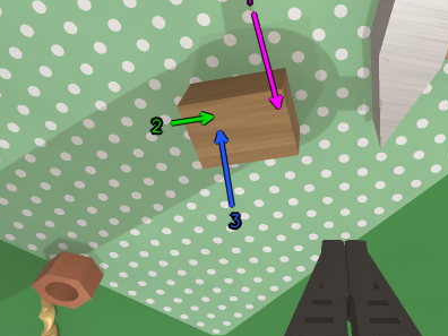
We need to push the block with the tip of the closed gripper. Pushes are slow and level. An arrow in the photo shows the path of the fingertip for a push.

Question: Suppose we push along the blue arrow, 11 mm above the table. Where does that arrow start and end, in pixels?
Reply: From (231, 205) to (220, 132)

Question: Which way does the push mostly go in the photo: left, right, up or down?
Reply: up

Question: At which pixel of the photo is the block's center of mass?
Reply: (243, 118)

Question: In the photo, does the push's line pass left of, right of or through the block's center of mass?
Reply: Left of it

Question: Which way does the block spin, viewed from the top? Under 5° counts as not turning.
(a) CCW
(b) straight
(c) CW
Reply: c
